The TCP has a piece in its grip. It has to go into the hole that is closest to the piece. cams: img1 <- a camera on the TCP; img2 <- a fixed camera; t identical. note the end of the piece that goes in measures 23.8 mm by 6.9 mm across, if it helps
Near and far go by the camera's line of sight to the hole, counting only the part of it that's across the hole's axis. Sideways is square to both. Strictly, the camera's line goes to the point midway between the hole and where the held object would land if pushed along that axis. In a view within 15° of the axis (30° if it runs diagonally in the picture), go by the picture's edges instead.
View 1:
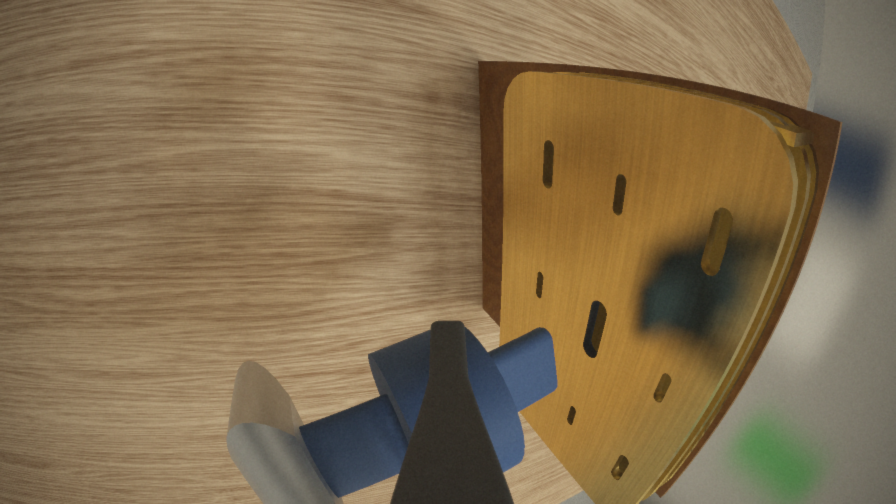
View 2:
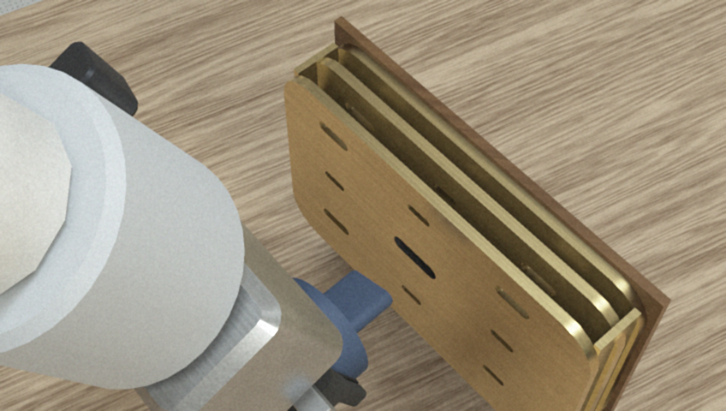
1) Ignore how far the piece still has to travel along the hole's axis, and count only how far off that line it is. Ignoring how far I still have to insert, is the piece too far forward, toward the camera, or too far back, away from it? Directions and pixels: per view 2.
It's too far forward.

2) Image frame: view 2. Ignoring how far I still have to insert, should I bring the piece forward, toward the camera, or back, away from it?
I should bring it back.

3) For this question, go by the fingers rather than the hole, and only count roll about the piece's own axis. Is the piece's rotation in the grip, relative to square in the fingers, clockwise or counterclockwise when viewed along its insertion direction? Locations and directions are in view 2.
Counterclockwise

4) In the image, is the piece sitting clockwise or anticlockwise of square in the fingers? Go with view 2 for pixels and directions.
anticlockwise

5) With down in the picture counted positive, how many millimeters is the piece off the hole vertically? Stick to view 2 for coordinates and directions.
-1.4 mm

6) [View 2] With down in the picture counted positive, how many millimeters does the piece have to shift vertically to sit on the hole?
1.4 mm

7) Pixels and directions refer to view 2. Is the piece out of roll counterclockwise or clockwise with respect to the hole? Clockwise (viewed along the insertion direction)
counterclockwise

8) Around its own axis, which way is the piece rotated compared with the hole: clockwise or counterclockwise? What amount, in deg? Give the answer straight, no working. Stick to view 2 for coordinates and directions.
17° counterclockwise

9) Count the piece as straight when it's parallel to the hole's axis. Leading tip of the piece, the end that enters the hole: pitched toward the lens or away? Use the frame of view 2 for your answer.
Away
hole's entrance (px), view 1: (594, 330)
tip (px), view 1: (548, 359)
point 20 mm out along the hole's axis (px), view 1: (549, 352)
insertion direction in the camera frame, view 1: [0.90, -0.25, 0.35]
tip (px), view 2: (372, 286)
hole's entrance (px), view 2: (414, 257)
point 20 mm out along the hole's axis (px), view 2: (377, 286)
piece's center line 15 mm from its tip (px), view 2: (345, 308)
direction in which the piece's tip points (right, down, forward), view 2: [0.72, -0.56, 0.41]
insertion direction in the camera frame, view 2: [0.75, -0.56, 0.36]
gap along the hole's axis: 22.3 mm
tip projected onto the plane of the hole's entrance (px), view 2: (414, 253)
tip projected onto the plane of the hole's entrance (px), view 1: (599, 333)

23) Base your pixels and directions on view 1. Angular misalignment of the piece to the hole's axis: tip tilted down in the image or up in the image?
up

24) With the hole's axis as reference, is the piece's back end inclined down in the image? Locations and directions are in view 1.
yes
